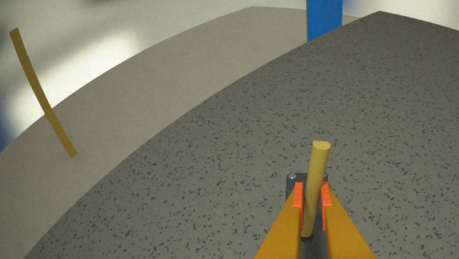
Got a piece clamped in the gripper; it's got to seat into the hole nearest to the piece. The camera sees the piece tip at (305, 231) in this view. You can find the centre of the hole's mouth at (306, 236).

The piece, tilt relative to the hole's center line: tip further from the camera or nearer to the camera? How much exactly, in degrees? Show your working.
If it were straight, the piece would be seen about 32° from end-on
It's seen about 35° from end-on
Its top leans 35 - 32 = 3° further from the camera, so its tip points nearer to the camera
Answer: 3 degrees nearer

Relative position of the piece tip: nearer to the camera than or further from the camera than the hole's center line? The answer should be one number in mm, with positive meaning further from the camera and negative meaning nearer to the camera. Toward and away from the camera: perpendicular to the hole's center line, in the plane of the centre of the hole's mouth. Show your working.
Tip at (305, 231), hole at (306, 236)
Gap along the axis ≈ 13.5 mm
Pushed straight in, it lands at (306, 240)
Its miss has a component of 3.8 px nearer to the camera
Scale that way ≈ 1.05 px/mm
Offset = 3.8 / 1.05 = 3.6 mm
Answer: -3.6

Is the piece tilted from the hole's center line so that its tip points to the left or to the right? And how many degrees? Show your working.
Tip at (305, 231)
50 mm back along its center line: (313, 186)
If it were straight, that would be at (302, 189)
The difference has a component of 11.6 px to the right
At about 1.58 px/mm, that's 11.6 / 1.58 = 7.3 mm
Its top leans asin(7.3 / 50) = 8° that way, so its tip points to the left
Answer: 8 degrees left
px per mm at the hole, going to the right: 1.2
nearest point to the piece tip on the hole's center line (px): (305, 227)
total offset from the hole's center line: 3.7 mm
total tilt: 9 degrees
